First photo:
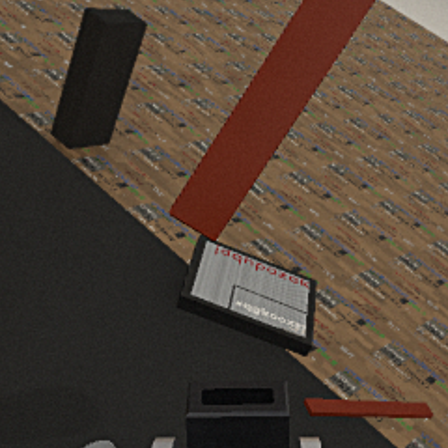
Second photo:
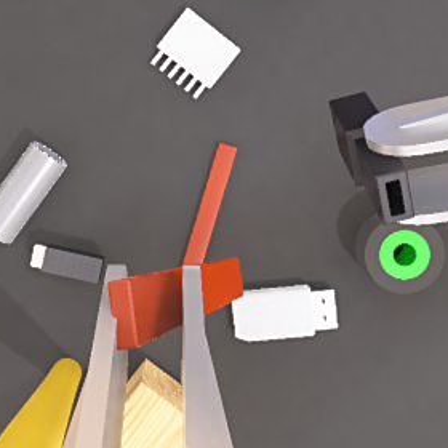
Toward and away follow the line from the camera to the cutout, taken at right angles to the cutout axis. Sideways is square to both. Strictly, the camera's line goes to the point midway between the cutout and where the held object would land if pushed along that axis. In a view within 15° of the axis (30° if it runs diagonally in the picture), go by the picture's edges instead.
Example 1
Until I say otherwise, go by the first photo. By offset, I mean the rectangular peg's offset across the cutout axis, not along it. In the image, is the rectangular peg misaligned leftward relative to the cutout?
Yes
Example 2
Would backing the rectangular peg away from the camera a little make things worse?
Yes
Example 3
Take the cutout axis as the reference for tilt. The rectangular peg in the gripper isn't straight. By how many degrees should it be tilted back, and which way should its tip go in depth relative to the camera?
7°, tip away from the camera
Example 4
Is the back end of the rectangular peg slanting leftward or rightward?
It slants rightward.
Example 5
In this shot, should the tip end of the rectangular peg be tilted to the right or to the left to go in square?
It should be tilted to the right.
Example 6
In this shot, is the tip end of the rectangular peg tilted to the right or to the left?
It's tilted to the left.
